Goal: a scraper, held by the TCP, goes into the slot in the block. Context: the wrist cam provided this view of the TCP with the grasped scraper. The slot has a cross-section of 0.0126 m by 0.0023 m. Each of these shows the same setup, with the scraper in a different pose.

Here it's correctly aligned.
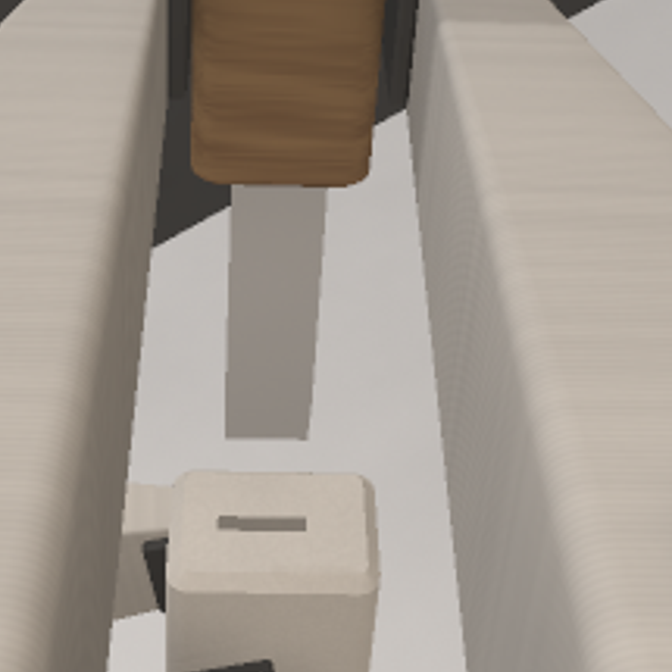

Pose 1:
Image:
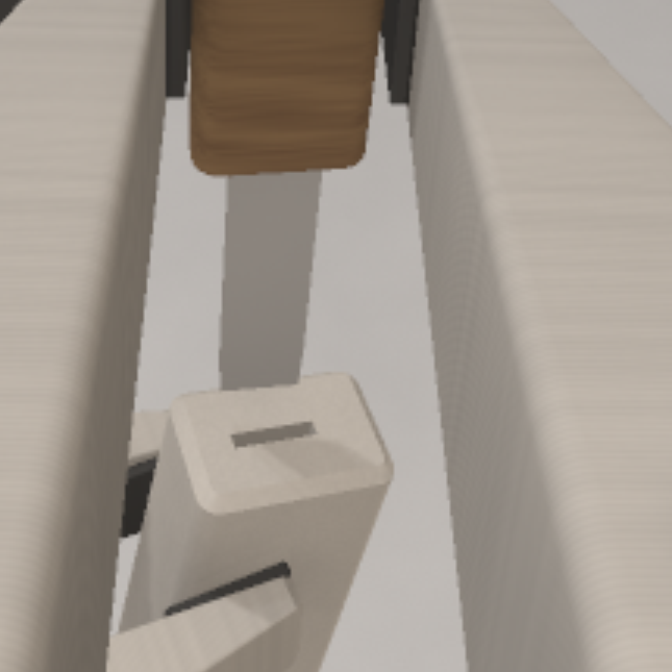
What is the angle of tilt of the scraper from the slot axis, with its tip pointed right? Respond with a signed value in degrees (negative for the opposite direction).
7
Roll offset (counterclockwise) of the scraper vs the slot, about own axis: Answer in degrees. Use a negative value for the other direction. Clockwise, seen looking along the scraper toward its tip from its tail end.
-10
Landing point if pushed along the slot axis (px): [250, 416]

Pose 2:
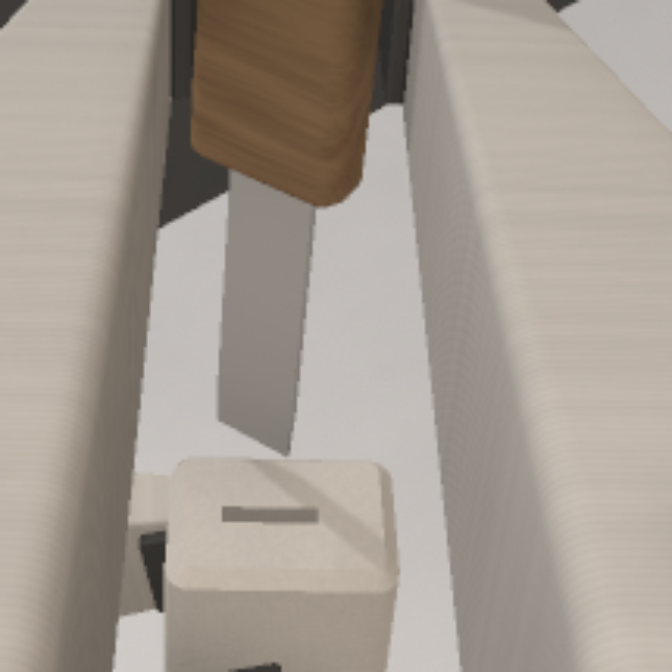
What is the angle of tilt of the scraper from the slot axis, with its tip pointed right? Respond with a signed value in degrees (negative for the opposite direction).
-1
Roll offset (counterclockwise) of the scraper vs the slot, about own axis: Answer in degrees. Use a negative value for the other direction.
-32
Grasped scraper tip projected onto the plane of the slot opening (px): [252, 450]

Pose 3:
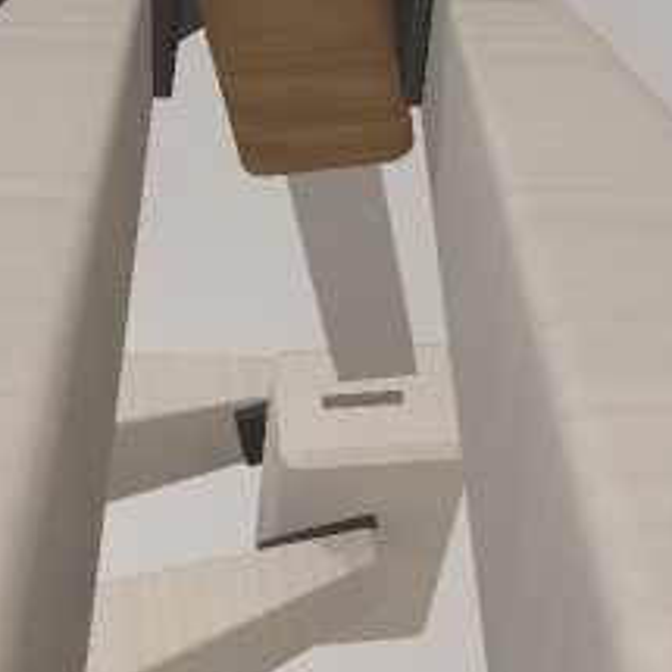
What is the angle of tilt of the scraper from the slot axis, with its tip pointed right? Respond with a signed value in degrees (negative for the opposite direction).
13
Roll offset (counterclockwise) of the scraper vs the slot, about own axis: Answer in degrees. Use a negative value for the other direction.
-6
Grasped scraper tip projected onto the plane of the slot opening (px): [366, 437]

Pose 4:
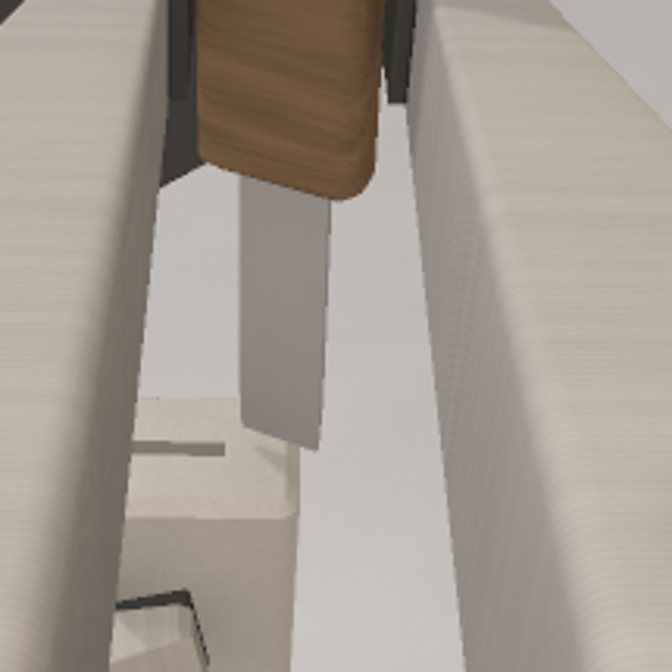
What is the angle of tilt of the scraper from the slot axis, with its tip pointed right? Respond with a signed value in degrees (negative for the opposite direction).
1
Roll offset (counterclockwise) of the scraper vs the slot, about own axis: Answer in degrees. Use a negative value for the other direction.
-23
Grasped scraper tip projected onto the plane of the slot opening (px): [279, 449]

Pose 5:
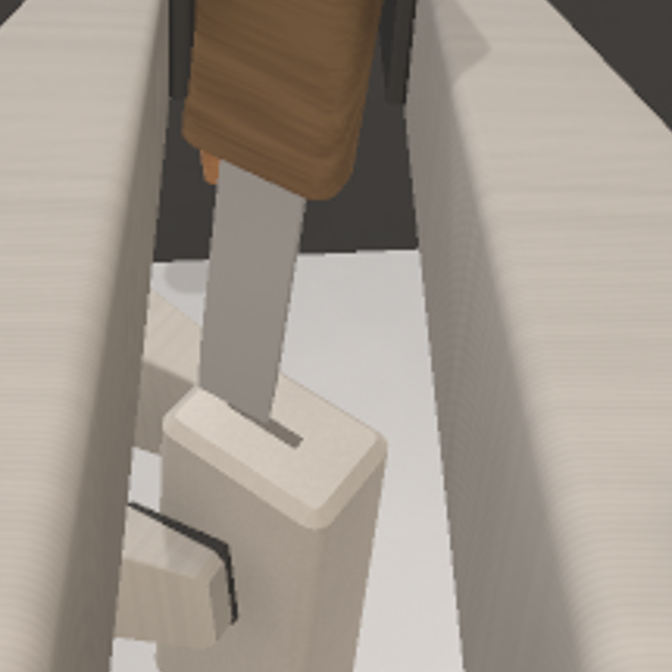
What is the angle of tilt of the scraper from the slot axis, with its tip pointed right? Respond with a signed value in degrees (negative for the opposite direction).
-2
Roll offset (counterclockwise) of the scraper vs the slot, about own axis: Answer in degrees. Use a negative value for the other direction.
7
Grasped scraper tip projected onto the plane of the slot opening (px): [229, 456]

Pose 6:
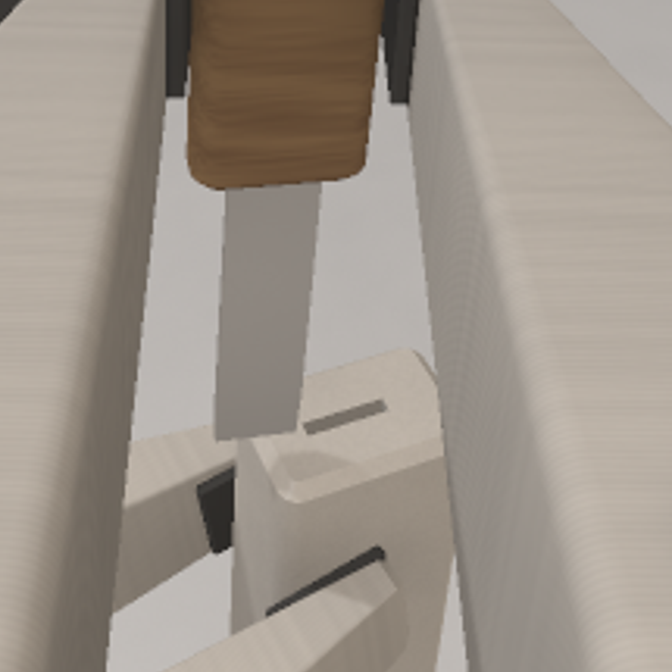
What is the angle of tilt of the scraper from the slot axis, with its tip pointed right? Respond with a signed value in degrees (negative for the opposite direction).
-1
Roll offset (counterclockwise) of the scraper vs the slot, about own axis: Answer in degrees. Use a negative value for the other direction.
-12
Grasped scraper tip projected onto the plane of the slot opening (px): [254, 450]

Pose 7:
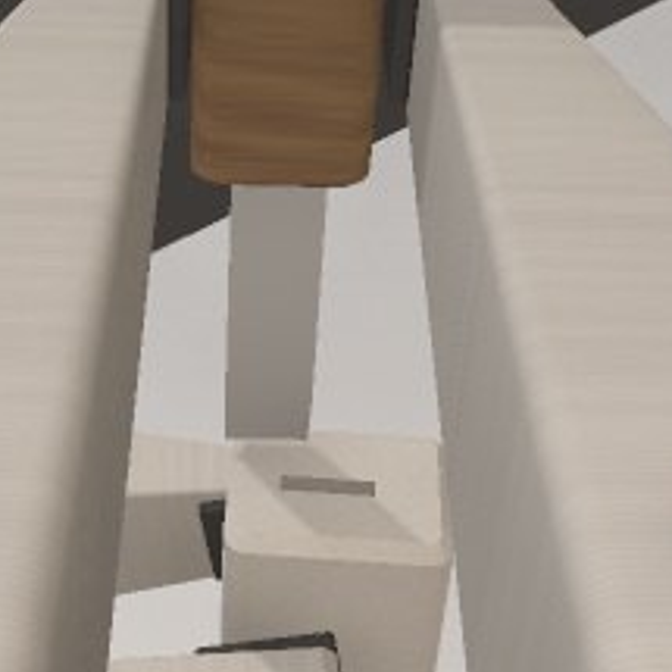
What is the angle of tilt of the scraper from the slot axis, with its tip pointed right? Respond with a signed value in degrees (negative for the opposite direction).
0
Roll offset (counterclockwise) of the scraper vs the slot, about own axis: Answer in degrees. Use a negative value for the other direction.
3
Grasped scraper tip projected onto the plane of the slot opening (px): [266, 442]
